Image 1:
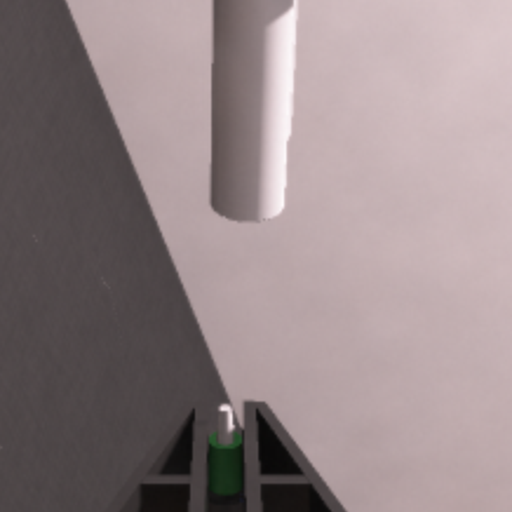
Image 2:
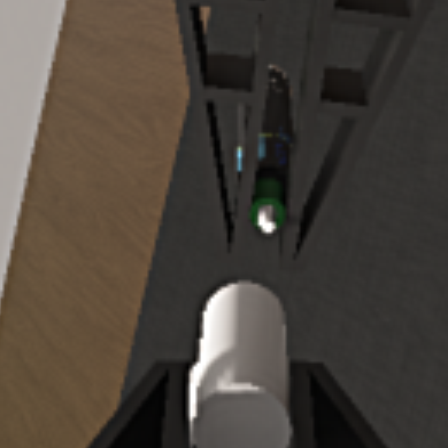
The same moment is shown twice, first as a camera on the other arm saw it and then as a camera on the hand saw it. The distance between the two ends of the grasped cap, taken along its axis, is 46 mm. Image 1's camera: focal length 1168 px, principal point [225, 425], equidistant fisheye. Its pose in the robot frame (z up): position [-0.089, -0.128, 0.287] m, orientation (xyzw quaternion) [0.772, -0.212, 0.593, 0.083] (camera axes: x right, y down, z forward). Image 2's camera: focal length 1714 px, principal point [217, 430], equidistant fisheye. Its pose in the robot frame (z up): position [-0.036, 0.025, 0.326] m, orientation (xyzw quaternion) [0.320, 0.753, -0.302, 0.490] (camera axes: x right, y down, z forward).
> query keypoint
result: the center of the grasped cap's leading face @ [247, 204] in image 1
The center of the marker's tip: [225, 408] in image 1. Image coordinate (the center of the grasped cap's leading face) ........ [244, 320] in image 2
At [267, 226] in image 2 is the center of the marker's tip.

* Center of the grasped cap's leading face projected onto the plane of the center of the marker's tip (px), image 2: [245, 235]
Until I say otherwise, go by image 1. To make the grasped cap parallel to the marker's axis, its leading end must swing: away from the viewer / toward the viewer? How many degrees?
6.3° toward
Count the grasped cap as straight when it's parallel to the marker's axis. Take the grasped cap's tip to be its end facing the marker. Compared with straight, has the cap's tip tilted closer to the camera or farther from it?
Farther from the camera.
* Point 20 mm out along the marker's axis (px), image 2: [268, 271]
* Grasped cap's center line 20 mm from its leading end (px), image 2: [243, 363]
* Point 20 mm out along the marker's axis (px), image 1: [225, 300]
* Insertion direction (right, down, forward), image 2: [0.02, -0.44, 0.90]
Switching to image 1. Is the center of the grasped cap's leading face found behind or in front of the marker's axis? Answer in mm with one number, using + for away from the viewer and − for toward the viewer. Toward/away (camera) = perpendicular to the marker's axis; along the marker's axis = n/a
2
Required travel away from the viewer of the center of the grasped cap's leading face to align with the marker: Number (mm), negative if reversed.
-2
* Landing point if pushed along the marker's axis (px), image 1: [245, 402]
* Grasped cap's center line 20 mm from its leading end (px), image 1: [250, 83]
